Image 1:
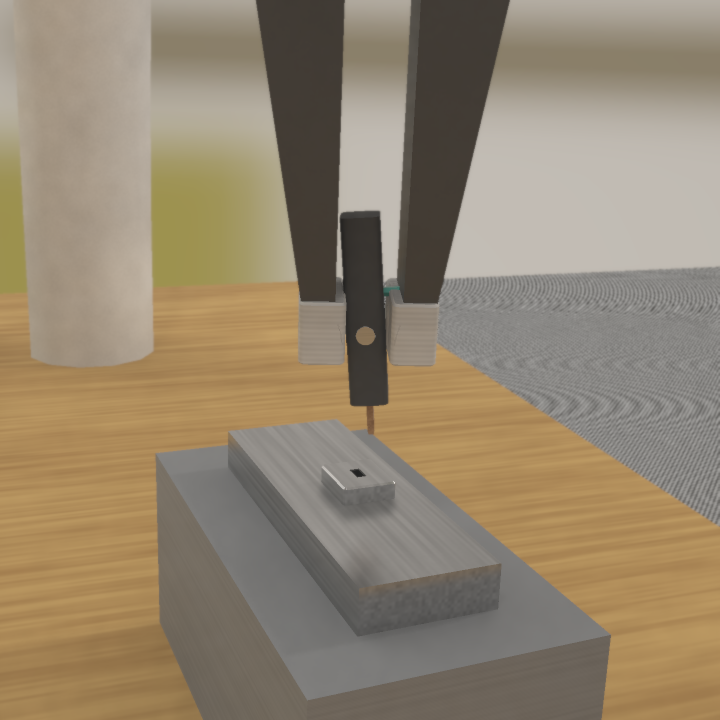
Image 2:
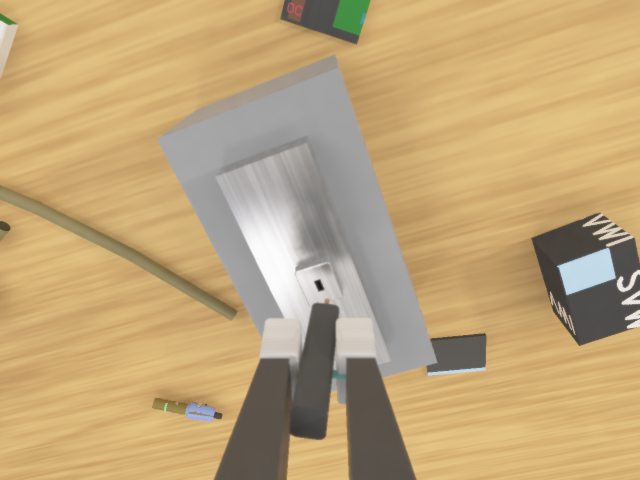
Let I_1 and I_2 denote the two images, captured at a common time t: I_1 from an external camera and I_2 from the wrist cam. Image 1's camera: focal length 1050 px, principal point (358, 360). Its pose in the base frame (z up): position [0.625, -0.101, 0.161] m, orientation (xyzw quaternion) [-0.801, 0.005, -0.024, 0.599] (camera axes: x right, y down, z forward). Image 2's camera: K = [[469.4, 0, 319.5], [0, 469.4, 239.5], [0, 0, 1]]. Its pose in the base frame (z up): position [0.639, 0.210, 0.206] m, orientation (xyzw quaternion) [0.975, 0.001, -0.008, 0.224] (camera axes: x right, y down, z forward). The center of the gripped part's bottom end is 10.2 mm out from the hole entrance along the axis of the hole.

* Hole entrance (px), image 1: (358, 472)
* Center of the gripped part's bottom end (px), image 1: (371, 432)
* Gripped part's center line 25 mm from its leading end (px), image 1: (365, 327)
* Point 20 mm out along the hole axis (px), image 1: (360, 391)
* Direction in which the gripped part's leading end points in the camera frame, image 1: [0.05, 0.96, 0.29]
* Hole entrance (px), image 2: (319, 285)
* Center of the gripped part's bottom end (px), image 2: (327, 302)
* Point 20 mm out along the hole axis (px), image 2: (318, 319)
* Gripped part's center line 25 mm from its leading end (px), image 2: (319, 352)
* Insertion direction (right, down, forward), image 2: [0.02, -0.44, 0.90]
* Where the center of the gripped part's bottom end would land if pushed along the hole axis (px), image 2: (327, 285)
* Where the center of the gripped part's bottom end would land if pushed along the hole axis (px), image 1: (369, 473)
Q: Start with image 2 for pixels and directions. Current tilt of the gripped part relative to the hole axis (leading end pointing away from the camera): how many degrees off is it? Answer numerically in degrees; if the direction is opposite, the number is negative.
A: 0
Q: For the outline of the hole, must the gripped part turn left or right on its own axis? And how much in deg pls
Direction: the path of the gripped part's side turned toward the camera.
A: 24 degrees left
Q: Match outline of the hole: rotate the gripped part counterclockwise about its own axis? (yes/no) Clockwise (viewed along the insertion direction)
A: Yes
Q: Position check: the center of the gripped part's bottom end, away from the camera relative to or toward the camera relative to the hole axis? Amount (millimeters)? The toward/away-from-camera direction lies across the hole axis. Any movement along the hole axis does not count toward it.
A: 0 mm
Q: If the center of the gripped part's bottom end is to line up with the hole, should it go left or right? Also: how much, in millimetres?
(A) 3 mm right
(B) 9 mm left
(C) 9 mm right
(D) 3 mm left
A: D
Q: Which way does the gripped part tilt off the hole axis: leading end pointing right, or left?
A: Right
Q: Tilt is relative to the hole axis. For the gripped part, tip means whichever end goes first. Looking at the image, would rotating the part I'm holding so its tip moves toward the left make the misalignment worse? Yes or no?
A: No
